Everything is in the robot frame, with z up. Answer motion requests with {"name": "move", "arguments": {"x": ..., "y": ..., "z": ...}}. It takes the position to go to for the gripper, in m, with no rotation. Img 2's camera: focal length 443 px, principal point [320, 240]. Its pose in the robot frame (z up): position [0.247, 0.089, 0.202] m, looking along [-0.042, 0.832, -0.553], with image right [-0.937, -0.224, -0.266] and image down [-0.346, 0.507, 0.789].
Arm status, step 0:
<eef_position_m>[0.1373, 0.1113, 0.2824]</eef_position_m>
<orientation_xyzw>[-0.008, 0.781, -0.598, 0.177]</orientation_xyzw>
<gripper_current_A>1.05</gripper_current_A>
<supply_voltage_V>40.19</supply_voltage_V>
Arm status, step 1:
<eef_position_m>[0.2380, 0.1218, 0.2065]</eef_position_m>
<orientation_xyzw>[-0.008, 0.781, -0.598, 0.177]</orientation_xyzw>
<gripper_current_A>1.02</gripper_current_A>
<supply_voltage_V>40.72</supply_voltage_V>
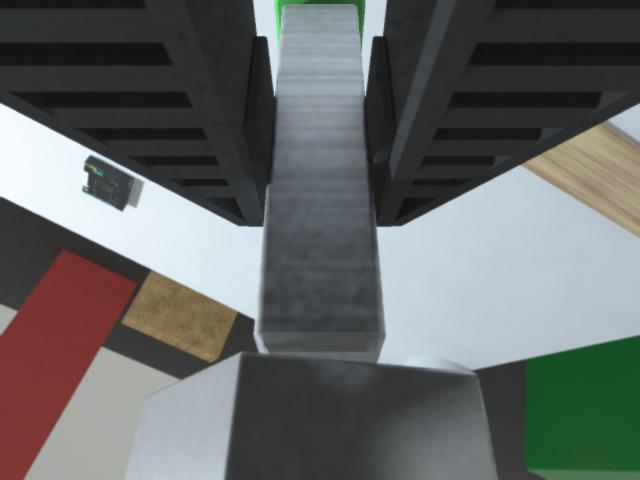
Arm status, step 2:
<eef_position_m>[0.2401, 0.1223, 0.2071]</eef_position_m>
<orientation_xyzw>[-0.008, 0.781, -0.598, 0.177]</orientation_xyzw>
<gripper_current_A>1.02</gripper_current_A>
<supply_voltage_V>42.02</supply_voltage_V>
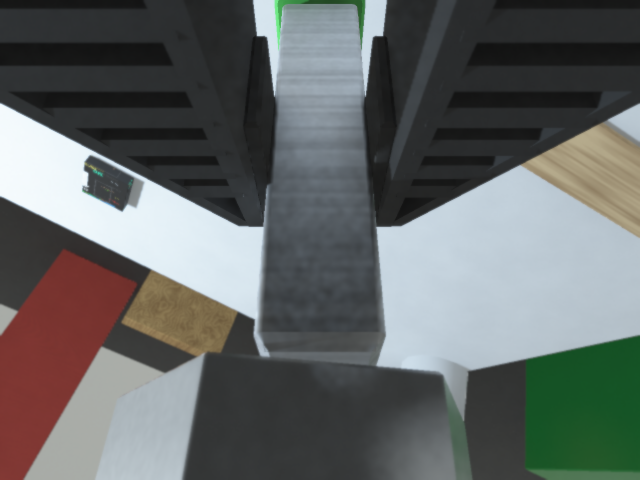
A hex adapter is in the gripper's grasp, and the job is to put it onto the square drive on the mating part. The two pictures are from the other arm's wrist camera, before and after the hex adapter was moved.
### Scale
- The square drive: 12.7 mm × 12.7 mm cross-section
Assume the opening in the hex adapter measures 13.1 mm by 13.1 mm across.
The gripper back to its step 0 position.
{"name": "move", "arguments": {"x": 0.1373, "y": 0.1113, "z": 0.2824}}
